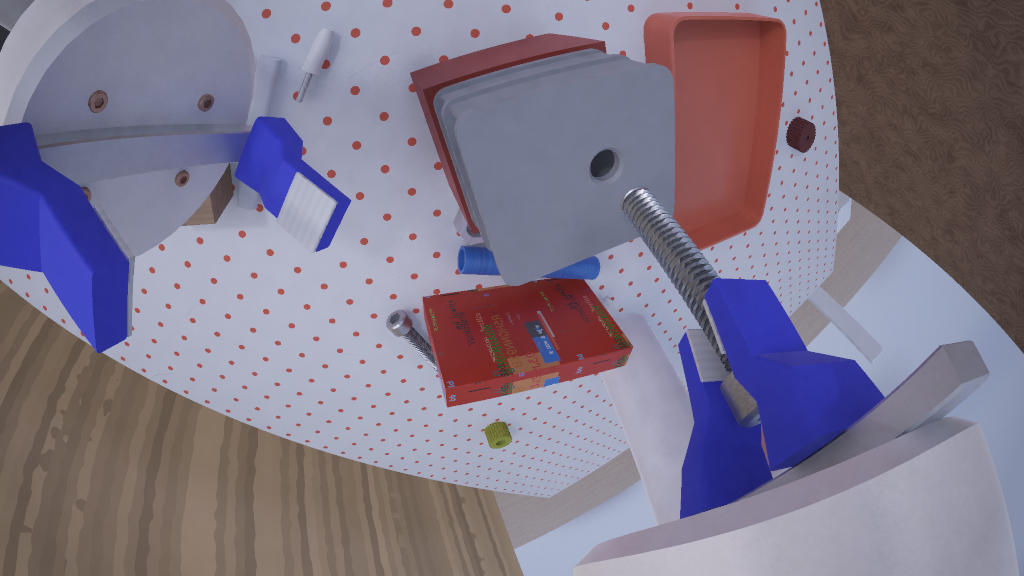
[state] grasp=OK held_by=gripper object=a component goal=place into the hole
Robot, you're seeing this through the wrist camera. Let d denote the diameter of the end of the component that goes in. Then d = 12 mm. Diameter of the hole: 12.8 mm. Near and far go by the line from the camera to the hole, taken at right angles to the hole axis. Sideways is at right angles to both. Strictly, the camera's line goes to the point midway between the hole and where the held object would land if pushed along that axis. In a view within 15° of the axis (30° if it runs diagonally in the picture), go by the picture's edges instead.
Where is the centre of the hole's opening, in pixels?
(607,166)

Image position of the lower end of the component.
(635,200)

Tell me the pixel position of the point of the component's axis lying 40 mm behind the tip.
(700,286)

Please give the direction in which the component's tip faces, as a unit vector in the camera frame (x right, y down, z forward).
[-0.22, -0.71, 0.67]

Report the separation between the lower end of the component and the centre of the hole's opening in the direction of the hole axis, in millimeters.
23.6 mm

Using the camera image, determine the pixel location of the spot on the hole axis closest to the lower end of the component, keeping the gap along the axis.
(643,193)

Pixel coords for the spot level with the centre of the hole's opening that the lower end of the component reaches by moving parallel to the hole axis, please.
(600,172)

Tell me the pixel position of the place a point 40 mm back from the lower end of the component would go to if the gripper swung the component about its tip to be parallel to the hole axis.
(716,271)

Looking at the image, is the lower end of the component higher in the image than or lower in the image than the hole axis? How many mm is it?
Lower, 3.3 mm

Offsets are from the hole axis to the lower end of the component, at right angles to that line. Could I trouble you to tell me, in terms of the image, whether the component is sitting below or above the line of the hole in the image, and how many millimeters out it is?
Below, 3.3 mm

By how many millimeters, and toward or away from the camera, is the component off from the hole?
0.8 mm toward the camera.

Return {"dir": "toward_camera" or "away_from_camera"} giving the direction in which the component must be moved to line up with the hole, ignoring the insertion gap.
{"dir": "away_from_camera"}
